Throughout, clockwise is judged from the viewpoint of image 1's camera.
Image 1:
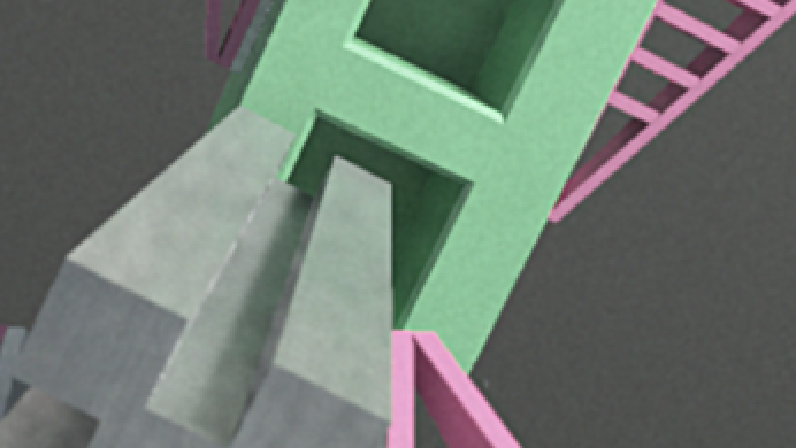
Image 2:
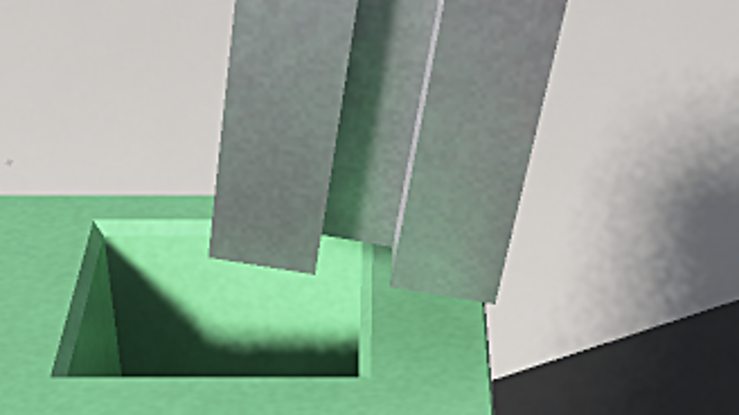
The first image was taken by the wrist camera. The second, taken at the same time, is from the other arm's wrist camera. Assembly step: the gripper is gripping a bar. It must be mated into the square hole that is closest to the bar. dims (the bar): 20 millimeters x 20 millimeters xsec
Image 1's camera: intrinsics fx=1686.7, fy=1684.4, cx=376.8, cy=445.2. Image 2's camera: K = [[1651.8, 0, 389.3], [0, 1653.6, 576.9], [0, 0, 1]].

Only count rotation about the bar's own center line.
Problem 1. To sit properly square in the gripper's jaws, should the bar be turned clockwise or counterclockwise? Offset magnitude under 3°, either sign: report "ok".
counterclockwise
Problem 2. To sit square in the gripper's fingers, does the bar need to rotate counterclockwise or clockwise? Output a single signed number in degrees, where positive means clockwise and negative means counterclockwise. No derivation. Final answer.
-26.8
